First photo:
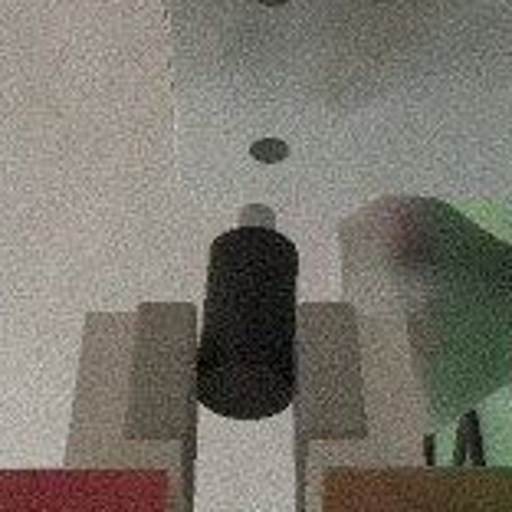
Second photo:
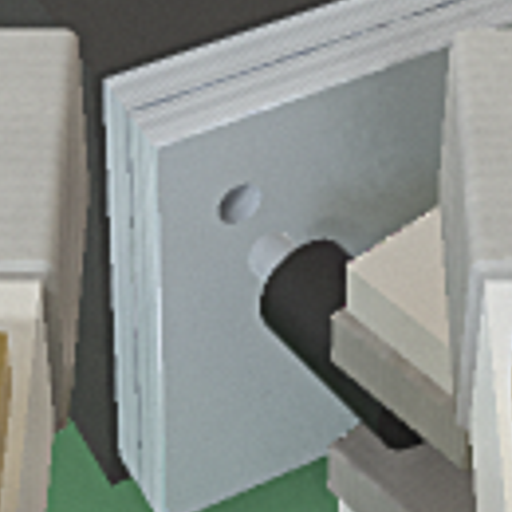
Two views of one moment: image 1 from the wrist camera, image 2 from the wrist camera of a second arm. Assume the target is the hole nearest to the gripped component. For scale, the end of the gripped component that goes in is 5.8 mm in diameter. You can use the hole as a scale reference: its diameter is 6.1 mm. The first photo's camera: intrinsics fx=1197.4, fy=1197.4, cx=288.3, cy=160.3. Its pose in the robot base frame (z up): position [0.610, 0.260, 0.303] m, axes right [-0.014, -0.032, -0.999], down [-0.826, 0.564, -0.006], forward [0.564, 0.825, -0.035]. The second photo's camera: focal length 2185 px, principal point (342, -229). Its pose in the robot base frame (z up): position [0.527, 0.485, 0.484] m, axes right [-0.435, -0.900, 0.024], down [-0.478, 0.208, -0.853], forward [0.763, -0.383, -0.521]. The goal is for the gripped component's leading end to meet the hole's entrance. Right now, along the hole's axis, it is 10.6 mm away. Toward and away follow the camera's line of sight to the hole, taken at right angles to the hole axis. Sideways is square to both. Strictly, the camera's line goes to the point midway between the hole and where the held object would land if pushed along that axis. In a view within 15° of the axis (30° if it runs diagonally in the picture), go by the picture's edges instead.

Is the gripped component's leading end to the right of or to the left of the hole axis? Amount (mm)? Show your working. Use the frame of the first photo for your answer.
Tip at (256, 216), hole at (270, 150)
Gap along the axis ≈ 10.6 mm
Pushed straight in, it lands at (256, 158)
Its miss has a component of 13.7 px left
Scale that way ≈ 6.75 px/mm
Offset = 13.7 / 6.75 = 2.0 mm
=> Left, 2.0 mm

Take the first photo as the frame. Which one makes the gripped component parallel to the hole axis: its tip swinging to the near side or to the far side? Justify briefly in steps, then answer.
Tip at (256, 216)
20 mm back along its center line: (248, 329)
If it were straight, that would be at (256, 338)
The difference has a component of 8.1 px to the near side
At about 3.86 px/mm, that's 8.1 / 3.86 = 2.1 mm
Its rear end leans asin(2.1 / 20) = 6° that way, so its tip points to the far side
=> Near side

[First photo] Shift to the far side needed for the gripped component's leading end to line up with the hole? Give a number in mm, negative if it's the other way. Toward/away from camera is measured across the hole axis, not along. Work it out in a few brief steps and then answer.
The first photo: tip at (256, 216), hole at (270, 150)
The second photo: tip at (268, 251), hole at (239, 204)
Let g be the gap along the axis, d the offset away from the first photo's camera, and s the offset to the right in the first photo
s ≈ -2.0 mm
In the first photo it looks 9.4 mm out along the axis: 0.78 g + 0.63 d = 9.4
In the second photo it looks -0.7 mm across the axis (right is positive): -0.9 d - 0.44 s = -0.7
Solving: g = 10.6 mm, d = 1.8 mm
=> -1.8
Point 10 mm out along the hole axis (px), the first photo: (270, 205)
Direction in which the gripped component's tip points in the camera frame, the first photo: [0.03, -0.71, 0.70]
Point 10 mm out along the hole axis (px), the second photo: (278, 255)
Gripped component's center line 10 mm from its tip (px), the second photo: (317, 298)
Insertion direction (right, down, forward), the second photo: [-0.50, -0.46, 0.73]
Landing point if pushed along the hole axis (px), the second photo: (226, 196)

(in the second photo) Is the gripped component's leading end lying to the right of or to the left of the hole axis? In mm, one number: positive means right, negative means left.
-0.7

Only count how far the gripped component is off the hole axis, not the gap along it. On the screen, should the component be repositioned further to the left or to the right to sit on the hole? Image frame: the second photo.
It should be repositioned further to the right.
